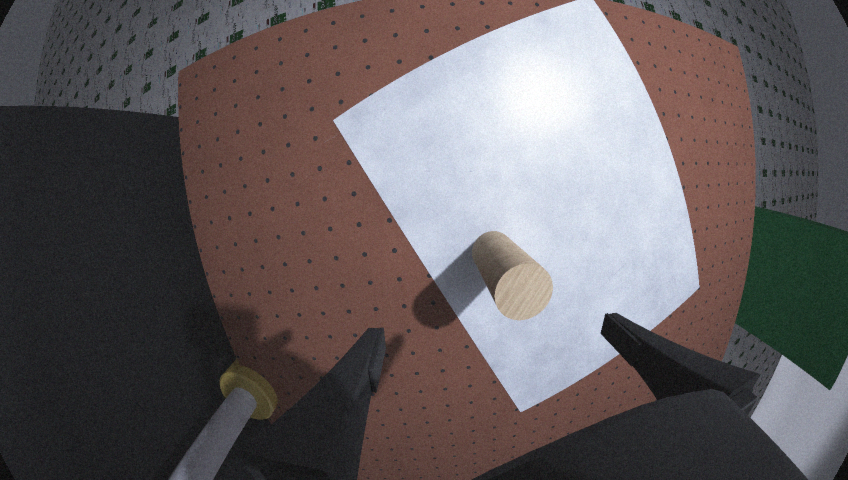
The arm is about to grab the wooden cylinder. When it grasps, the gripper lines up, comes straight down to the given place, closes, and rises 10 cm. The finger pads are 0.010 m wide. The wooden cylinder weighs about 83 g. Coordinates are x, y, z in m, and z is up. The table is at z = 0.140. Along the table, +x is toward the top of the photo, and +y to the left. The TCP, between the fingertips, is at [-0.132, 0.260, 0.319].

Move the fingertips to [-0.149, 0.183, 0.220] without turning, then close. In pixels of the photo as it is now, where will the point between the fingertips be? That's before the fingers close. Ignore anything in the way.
[565, 279]

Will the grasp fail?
Yes
